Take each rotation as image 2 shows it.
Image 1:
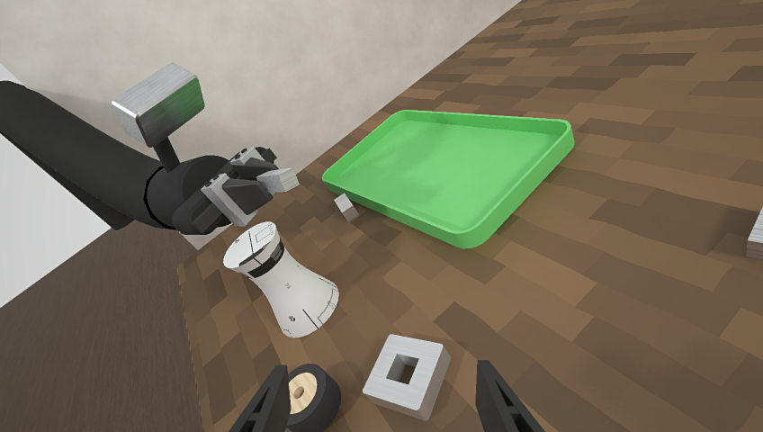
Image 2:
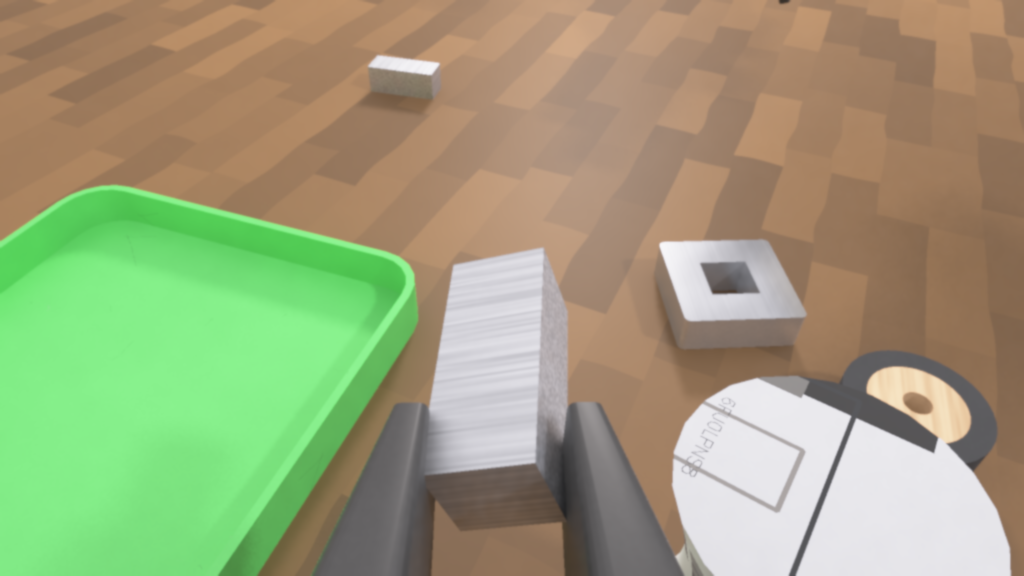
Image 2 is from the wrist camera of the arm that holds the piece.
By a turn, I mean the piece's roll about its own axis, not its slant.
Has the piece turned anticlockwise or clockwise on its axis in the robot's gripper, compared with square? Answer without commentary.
Anticlockwise
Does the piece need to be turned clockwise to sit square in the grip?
Yes
